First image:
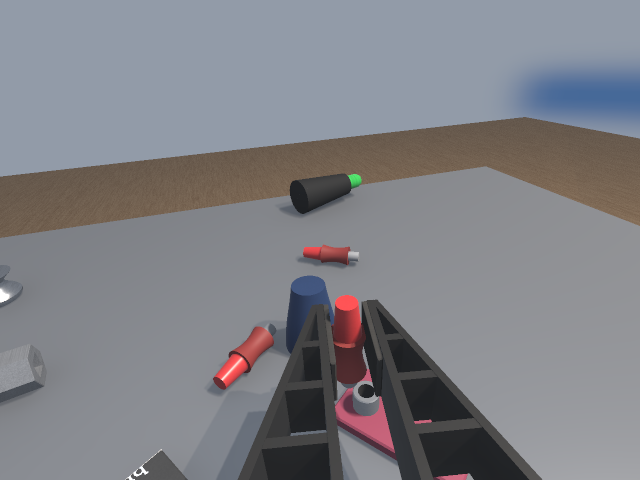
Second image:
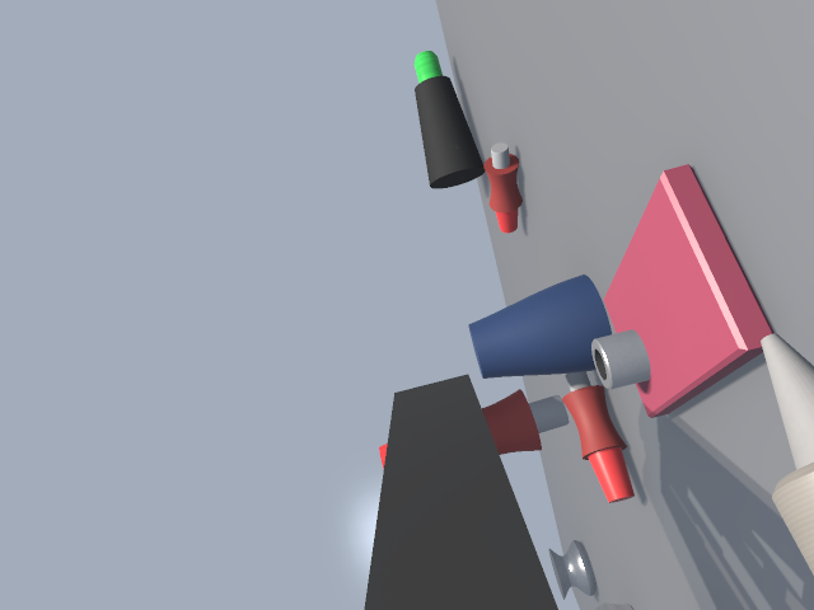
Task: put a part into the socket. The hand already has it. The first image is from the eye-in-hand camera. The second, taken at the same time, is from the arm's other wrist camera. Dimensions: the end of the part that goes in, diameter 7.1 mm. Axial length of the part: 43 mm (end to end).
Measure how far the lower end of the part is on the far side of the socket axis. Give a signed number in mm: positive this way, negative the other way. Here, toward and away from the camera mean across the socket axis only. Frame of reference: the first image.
-4.0
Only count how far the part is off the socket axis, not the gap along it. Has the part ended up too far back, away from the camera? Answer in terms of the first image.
No
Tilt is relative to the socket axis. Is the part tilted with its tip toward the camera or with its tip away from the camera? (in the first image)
It's tilted 3.4° with its tip away from the camera.
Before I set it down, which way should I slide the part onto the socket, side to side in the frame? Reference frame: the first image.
Right
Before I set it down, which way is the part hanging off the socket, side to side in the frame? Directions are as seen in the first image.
Left
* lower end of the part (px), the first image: (349, 381)
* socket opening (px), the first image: (366, 391)
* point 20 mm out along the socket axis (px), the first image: (366, 358)
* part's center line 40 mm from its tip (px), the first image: (346, 309)
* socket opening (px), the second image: (600, 364)
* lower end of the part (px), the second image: (563, 409)
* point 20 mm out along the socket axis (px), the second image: (514, 386)
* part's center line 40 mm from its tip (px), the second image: (397, 459)
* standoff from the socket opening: 10.5 mm
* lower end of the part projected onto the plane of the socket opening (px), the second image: (607, 398)
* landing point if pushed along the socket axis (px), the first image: (349, 398)
